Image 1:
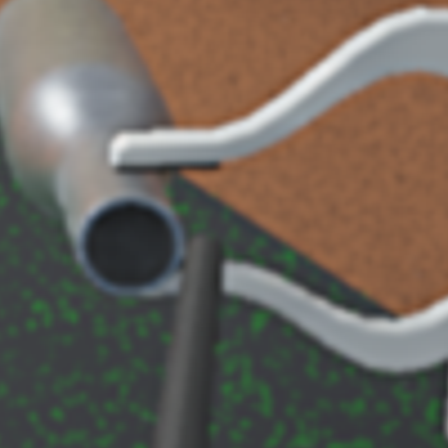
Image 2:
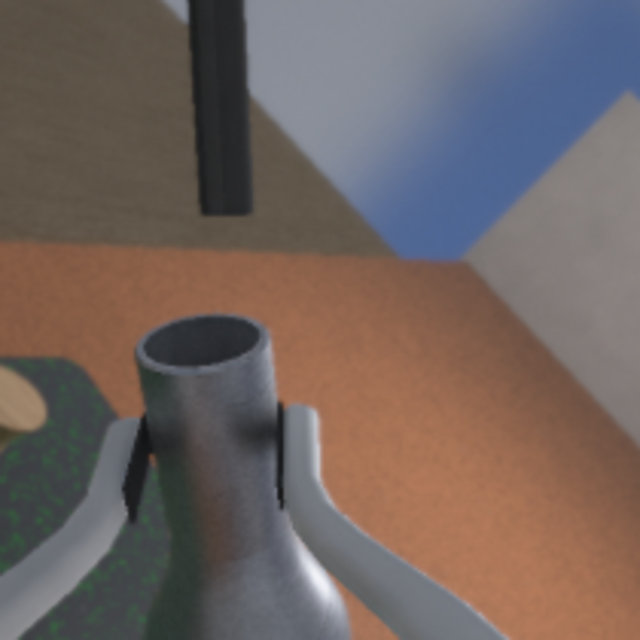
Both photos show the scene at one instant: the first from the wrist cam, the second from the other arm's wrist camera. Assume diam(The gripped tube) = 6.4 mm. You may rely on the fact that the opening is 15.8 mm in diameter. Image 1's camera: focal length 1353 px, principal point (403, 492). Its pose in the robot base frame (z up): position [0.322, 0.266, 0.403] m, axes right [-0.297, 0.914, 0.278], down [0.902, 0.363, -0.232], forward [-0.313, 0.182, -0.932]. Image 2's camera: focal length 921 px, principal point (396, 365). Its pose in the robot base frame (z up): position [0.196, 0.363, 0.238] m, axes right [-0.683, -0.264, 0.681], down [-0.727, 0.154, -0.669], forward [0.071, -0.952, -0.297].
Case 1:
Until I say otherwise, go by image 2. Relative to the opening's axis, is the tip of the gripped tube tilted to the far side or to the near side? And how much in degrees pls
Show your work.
If it were straight, the gripped tube would be seen about 72° from end-on
It's seen about 85° from end-on
Its rear end leans 85 - 72 = 13° to the far side, so its tip points to the near side
So: near side, 13°
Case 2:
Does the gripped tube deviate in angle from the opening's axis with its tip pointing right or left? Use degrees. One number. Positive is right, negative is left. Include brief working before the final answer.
Tip at (227, 214)
20 mm back along its center line: (217, 34)
If it were straight, that would be at (204, 36)
The difference has a component of 14.4 px right
At about 9.2 px/mm, that's 14.4 / 9.2 = 1.6 mm
Its rear end leans asin(1.6 / 20) = 5° that way, so its tip points left
So: -5
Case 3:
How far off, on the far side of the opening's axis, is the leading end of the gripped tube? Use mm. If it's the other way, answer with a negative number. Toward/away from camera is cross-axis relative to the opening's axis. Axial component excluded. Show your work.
Image 2: tip at (227, 214), opening at (202, 340)
Image 1: tip at (205, 254), opening at (130, 246)
Let g be the gap along the axis, d the offset away from image 2's camera, and s the offset to the right in image 2
s ≈ 5.2 mm
In image 2 it looks 14.3 mm out along the axis: 0.9 g + 0.43 d - 0.01 s = 14.3
In image 1 it looks 10.5 mm across the axis (right is positive): -0.99 d + 0.16 s = 10.5
Solving: g = 20.6 mm, d = -9.8 mm
So: -9.8
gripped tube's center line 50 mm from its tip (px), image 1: (188, 388)
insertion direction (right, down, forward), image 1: [-0.30, -0.52, 0.80]
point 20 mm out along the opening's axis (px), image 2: (181, 198)
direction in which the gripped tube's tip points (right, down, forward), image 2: [0.01, 0.97, 0.26]
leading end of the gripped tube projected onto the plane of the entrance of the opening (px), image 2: (246, 367)
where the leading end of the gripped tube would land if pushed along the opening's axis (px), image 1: (183, 208)
